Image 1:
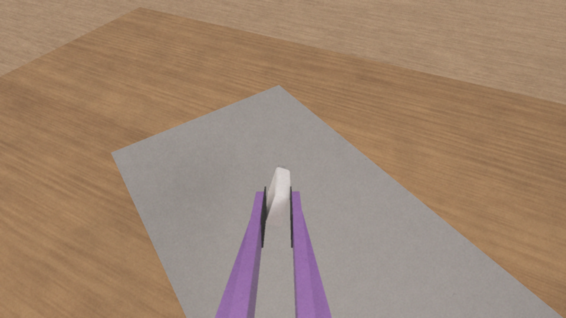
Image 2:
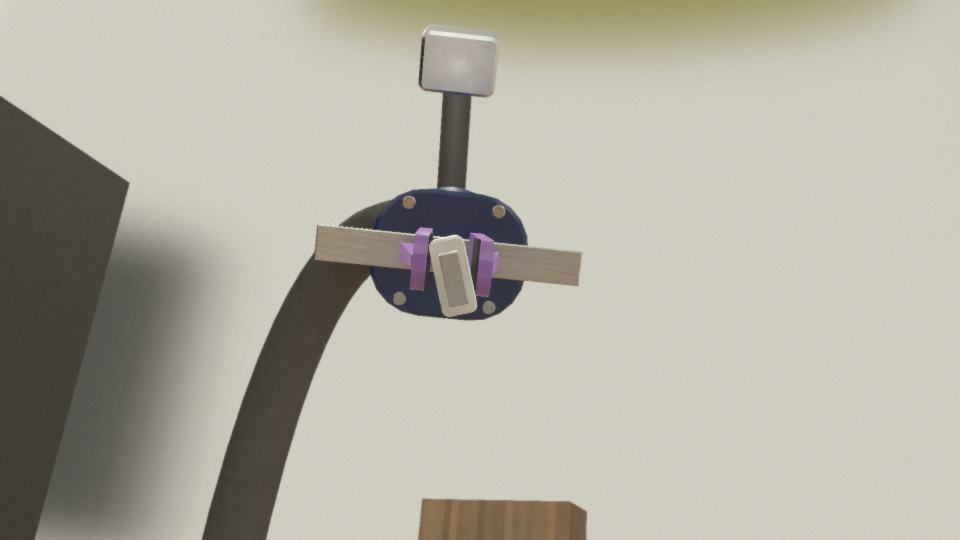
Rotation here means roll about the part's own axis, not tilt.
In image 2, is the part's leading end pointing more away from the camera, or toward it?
toward

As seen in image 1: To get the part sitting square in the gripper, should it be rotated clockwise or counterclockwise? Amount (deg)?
counterclockwise, 18°

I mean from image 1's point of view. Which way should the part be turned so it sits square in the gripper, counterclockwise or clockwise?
counterclockwise

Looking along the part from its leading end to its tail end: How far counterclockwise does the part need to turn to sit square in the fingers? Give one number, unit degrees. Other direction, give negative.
-18

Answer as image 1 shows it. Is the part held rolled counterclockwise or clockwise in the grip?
clockwise
